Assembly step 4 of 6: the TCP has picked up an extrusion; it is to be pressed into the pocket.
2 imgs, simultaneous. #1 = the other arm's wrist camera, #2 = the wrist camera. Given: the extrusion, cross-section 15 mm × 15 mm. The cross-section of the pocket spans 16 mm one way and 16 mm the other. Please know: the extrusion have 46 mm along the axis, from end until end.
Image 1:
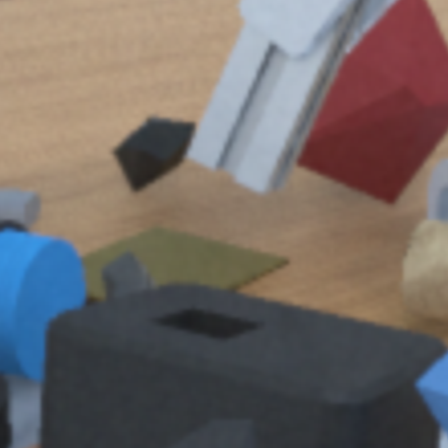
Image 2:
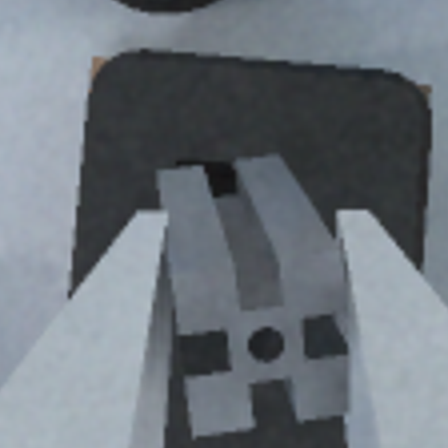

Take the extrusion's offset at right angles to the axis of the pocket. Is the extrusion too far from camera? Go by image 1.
No
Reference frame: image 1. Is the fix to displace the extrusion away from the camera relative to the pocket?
Yes
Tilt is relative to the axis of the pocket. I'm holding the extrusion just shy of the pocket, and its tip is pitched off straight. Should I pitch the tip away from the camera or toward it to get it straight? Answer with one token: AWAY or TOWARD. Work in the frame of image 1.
TOWARD
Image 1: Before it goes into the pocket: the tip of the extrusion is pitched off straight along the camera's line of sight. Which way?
Away from the lens
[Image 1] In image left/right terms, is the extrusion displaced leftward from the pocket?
No
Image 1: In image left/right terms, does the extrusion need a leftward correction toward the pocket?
Yes
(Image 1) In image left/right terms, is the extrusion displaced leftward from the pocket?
No
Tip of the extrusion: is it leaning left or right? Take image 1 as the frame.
Left.
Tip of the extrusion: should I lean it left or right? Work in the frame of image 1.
Right.
